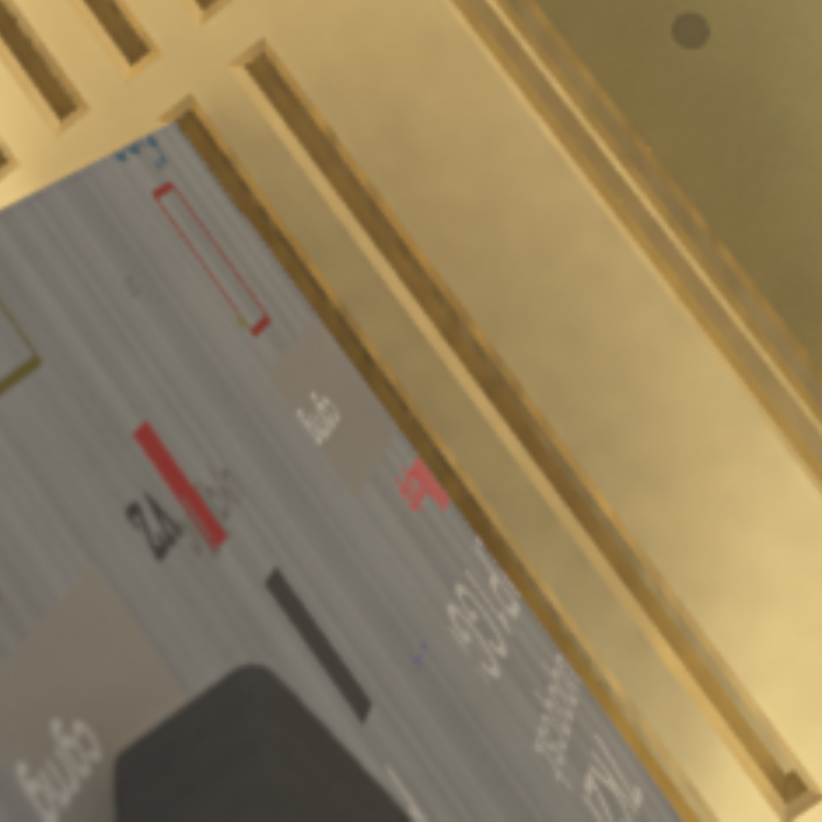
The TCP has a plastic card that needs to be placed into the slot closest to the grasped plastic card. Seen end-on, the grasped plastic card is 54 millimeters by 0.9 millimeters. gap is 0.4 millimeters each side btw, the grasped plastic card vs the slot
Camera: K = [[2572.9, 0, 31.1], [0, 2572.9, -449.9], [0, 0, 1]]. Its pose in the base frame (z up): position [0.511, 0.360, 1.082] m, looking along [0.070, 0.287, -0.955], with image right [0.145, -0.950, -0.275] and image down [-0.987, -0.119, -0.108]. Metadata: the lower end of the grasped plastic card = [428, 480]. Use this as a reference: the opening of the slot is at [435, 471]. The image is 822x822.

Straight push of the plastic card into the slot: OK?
Yes. It's lined up and straight, so slide it straight in.
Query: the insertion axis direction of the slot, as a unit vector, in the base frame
[0.00, 0.00, -1.00]
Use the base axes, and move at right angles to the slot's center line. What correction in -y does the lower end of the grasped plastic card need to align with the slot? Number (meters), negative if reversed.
0.0001
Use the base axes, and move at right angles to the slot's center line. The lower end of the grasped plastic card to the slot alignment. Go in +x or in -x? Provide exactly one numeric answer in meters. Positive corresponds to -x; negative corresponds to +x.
0.0001
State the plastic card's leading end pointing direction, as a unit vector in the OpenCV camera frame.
[0.27, 0.10, 0.96]
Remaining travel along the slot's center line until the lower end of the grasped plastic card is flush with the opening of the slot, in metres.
Hard to tell from nearly end-on: probably 0.0000 to 0.0190 m. A look from the side would help.
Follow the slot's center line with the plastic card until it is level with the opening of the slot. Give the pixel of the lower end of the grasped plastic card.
[434, 469]
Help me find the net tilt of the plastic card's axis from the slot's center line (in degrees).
0 degrees
